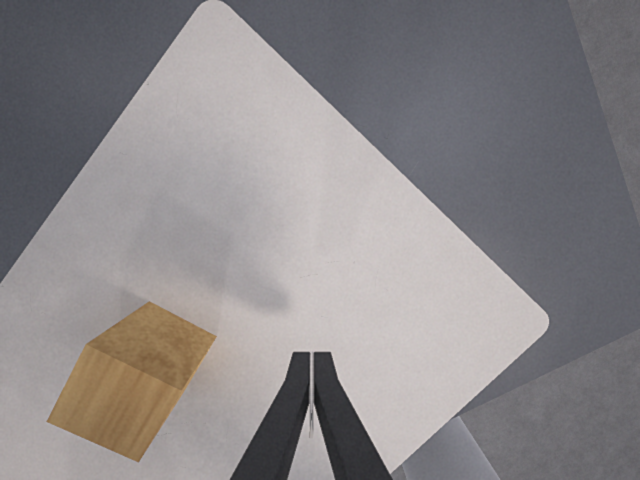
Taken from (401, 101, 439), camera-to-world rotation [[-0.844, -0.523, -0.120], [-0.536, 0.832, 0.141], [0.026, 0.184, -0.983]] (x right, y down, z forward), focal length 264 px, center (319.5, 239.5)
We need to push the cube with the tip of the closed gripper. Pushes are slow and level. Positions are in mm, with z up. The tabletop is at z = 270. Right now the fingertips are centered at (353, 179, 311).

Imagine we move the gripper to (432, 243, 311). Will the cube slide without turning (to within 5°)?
No
